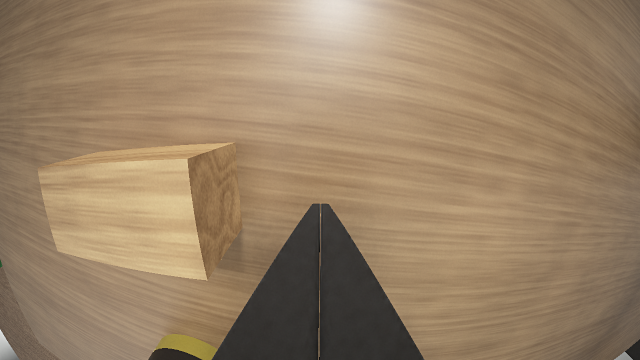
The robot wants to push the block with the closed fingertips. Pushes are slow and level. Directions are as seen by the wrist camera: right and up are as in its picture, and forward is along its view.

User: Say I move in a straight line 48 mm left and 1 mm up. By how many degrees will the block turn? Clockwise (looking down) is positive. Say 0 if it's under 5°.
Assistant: 0
